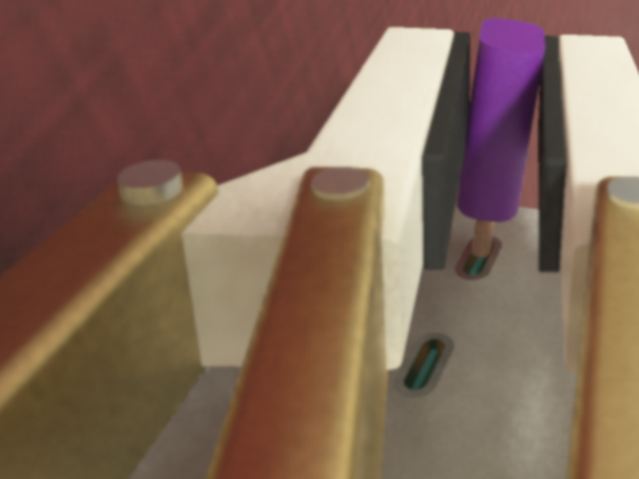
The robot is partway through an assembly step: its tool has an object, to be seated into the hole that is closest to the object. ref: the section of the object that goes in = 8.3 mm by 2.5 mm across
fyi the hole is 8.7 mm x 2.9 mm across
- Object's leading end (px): (481, 241)
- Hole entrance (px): (479, 256)
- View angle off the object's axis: 56.1°
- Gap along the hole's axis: 1.7 mm
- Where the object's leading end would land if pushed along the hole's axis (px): (481, 251)
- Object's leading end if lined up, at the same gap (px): (479, 246)

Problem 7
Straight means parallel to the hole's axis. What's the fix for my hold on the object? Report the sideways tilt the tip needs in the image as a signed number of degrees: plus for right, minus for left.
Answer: 6.5°

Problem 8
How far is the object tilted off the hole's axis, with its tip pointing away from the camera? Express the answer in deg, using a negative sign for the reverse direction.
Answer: -1.0

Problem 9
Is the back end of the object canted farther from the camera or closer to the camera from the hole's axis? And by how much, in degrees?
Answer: 1.0° farther

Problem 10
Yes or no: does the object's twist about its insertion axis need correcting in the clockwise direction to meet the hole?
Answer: Yes

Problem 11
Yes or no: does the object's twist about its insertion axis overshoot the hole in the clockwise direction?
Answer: No

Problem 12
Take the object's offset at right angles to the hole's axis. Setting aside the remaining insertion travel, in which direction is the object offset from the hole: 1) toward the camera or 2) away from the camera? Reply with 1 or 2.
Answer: 2

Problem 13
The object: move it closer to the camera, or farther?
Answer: Closer
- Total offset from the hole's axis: 1.3 mm
